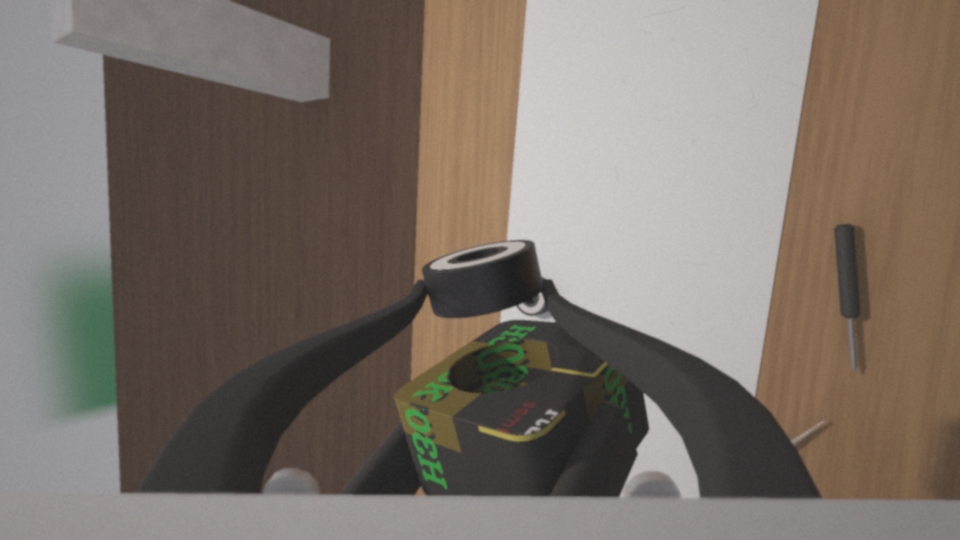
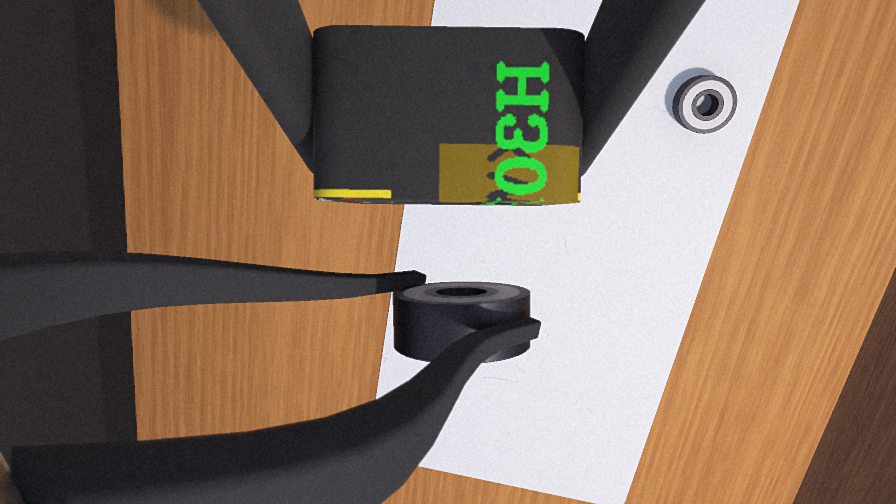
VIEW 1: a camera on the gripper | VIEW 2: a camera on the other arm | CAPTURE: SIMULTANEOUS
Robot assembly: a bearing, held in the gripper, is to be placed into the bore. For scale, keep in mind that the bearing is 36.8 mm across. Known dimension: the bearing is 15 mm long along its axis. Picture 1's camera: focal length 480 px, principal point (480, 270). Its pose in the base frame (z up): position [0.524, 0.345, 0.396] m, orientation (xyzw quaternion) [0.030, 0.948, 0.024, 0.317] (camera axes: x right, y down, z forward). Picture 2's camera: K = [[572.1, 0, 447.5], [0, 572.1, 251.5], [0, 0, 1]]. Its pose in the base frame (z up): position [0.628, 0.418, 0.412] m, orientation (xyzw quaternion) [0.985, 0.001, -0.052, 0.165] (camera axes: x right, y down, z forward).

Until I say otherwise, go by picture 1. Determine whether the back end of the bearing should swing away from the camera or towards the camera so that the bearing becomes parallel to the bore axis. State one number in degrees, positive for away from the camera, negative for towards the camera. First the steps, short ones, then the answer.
If it were straight, the bearing would be seen about 73° from end-on
It's seen about 75° from end-on
Its back end leans 75 - 73 = 2° away from the camera, so its leading end points towards the camera
Answer: -2
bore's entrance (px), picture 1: (502, 363)
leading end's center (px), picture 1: (487, 297)
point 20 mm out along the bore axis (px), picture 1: (489, 307)
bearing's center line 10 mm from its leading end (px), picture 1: (480, 268)
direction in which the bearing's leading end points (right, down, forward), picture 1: [0.23, 0.95, 0.20]
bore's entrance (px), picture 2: (463, 203)
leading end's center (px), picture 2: (461, 291)
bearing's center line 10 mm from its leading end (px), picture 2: (461, 328)
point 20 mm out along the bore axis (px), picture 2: (462, 278)
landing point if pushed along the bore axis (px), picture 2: (462, 203)
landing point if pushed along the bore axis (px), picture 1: (503, 362)
